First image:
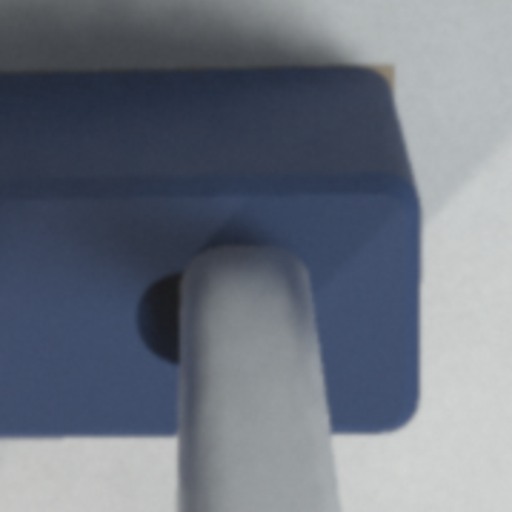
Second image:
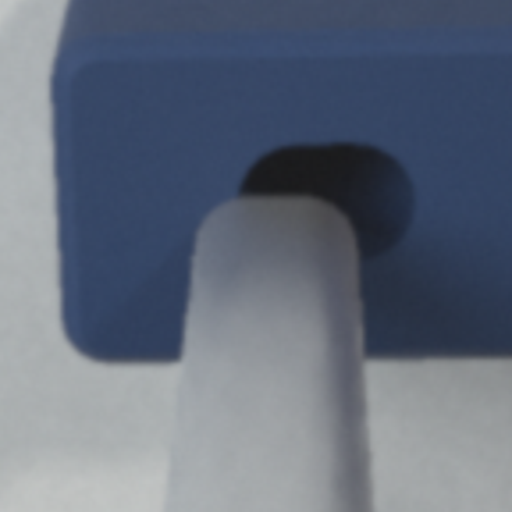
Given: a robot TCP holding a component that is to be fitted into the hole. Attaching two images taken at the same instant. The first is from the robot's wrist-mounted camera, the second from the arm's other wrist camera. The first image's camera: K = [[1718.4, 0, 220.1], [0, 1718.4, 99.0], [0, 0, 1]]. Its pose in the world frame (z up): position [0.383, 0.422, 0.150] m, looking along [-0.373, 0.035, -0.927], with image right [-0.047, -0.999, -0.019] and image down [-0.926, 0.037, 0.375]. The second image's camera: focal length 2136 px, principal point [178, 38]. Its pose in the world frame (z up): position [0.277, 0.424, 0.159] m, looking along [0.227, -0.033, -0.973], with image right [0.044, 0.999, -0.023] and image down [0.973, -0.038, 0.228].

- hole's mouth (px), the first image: [206, 318]

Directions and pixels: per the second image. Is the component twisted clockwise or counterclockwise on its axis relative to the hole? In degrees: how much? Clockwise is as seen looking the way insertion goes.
0°
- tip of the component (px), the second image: [275, 248]

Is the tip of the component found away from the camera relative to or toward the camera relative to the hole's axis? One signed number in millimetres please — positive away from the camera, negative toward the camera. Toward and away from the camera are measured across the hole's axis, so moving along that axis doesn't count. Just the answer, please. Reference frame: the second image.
3

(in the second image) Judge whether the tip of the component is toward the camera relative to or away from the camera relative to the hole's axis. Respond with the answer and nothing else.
away
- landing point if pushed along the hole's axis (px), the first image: [245, 284]

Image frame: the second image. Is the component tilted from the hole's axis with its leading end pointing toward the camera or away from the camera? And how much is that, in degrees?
2° away
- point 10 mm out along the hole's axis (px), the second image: [333, 271]
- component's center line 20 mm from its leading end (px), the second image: [272, 388]
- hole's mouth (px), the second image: [326, 203]
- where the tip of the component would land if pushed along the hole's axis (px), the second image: [275, 246]
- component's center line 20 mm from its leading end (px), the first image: [253, 415]
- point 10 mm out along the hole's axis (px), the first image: [202, 375]
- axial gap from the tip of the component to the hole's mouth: 0 mm

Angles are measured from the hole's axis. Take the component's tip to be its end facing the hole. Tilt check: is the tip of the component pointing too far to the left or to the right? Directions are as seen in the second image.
right
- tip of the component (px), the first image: [245, 286]
